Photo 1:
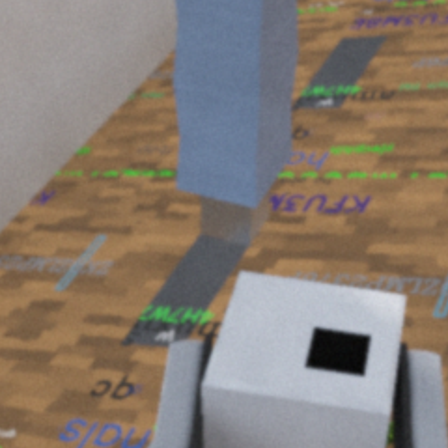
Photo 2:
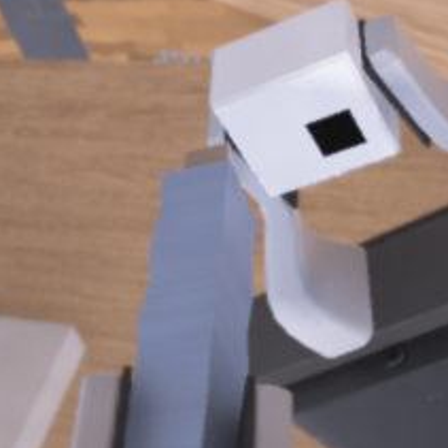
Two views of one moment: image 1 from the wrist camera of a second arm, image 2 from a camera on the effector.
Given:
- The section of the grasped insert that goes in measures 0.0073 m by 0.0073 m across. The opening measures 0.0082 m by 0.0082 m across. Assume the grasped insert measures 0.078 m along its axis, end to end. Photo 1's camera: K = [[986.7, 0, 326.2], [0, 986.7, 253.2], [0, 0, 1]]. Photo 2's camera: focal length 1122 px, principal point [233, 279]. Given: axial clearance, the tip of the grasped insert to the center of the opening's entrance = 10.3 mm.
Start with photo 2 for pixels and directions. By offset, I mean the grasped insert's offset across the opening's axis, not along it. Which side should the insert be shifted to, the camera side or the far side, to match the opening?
The far side, 2 mm.
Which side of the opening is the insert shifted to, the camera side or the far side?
The camera side, 2 mm.
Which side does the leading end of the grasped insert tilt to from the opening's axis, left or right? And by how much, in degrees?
right, 1 degree
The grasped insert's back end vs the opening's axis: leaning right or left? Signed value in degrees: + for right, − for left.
-1
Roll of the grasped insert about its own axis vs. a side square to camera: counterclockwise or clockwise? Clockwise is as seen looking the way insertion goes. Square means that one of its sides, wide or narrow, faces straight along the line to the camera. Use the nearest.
counterclockwise
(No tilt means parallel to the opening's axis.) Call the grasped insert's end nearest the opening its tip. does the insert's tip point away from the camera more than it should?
yes
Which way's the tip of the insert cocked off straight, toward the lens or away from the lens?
Away
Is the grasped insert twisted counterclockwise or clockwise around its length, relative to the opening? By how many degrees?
clockwise, 9 degrees
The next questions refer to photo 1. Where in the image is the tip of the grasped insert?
[234, 226]
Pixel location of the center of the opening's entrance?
[338, 351]
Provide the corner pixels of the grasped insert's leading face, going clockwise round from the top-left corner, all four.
[220, 207], [268, 218], [250, 247], [200, 234]
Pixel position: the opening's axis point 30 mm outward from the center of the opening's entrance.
[357, 168]
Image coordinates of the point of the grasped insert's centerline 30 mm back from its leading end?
[238, 24]
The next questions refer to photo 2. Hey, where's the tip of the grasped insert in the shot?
[214, 163]
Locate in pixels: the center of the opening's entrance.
[336, 133]
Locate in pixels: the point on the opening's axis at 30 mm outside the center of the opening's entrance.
[340, 263]
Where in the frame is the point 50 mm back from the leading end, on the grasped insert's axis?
[188, 408]
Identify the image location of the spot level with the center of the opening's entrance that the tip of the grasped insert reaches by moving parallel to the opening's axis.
[217, 122]
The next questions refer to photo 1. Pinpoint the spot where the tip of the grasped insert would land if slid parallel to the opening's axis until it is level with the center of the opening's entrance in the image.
[234, 282]
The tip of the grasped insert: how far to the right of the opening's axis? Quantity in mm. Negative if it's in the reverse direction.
-15
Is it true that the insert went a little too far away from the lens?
Yes
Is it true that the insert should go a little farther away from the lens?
No
